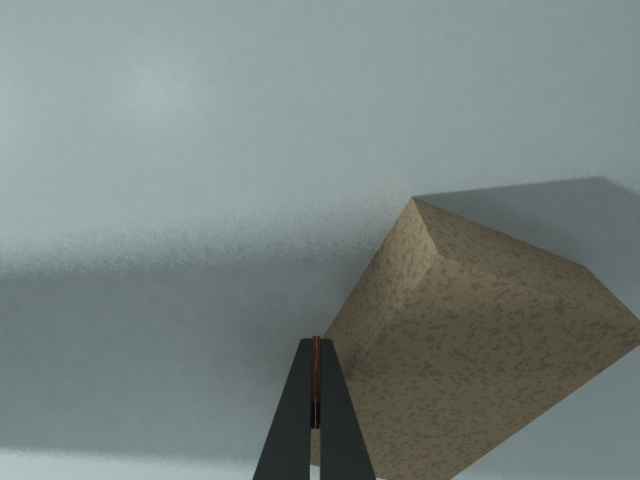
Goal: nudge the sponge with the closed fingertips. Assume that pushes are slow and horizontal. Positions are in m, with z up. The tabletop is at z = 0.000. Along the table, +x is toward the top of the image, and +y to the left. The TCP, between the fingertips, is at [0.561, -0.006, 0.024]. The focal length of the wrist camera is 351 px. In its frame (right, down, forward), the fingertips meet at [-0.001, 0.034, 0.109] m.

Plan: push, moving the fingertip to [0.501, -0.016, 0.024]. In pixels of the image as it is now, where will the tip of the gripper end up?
[343, 445]

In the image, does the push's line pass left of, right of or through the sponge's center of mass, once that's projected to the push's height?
Left of it

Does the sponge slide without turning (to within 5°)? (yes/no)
no

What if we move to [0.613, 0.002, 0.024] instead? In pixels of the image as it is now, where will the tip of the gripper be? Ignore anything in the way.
[279, 201]

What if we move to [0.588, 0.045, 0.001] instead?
[160, 236]
